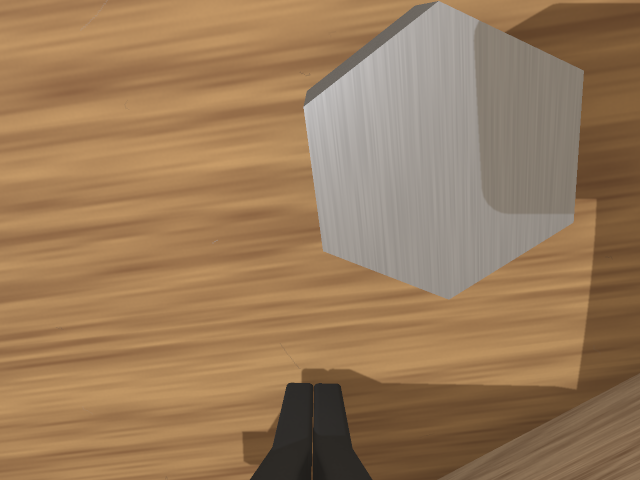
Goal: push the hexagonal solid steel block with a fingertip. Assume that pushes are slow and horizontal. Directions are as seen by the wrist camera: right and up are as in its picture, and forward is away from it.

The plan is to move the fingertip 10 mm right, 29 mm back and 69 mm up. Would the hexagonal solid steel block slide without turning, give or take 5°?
No
